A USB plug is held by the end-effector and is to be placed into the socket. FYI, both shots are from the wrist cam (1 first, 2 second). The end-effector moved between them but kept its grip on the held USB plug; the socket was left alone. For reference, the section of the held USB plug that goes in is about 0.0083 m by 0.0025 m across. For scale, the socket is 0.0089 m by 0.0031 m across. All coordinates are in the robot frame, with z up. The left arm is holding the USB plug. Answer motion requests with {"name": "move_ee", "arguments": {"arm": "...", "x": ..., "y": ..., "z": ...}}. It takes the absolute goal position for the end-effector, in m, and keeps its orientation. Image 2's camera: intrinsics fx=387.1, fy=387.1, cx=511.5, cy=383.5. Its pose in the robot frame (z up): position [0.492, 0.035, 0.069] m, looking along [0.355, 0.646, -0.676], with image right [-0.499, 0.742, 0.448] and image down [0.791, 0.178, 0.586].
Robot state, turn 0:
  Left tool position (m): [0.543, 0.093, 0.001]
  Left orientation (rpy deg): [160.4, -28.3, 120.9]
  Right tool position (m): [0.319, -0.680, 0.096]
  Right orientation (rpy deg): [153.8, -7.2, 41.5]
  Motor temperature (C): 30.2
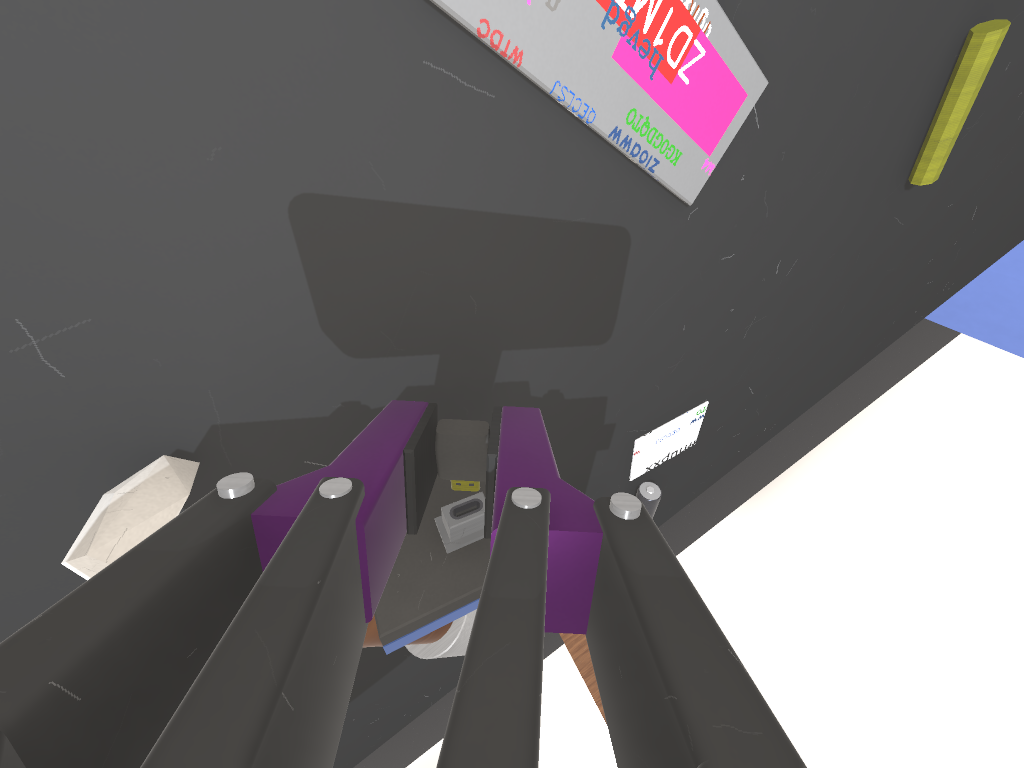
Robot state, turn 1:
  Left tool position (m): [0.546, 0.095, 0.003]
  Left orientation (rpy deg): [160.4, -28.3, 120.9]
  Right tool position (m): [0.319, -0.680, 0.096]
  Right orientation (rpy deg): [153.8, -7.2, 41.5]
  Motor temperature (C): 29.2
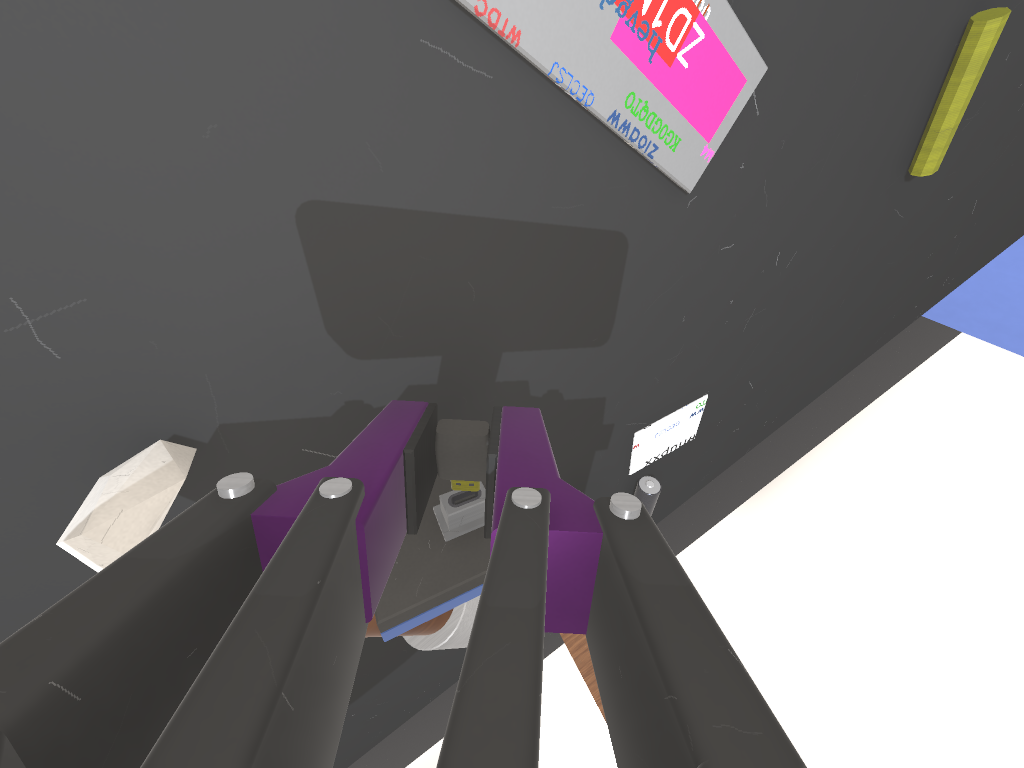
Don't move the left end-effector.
{"name": "move_ee", "arguments": {"arm": "left", "x": 0.546, "y": 0.095, "z": 0.003}}
